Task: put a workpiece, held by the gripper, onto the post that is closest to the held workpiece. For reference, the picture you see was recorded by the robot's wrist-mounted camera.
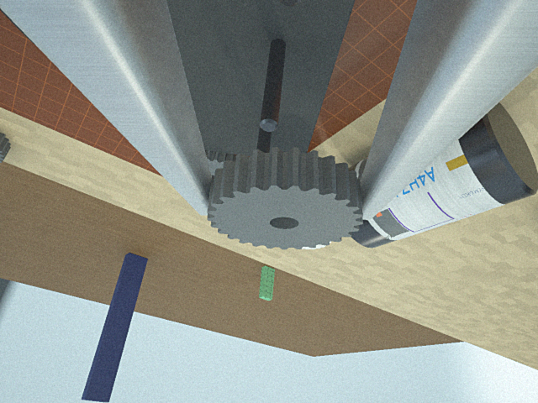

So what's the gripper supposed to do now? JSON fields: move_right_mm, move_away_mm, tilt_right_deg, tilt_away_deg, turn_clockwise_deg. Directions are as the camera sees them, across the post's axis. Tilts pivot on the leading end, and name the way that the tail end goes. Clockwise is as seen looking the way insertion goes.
{"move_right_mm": -9.0, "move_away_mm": 17.2, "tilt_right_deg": -3, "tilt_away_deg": -4, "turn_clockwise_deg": 0}
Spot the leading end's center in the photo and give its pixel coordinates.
(285, 189)
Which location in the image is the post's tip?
(268, 127)
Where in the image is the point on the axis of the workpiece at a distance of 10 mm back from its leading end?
(284, 215)
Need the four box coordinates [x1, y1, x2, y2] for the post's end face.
[262, 122, 275, 131]
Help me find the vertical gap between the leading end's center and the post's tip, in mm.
43.9
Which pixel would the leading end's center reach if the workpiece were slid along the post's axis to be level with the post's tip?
(292, 101)
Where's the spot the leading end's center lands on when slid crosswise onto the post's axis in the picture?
(258, 211)
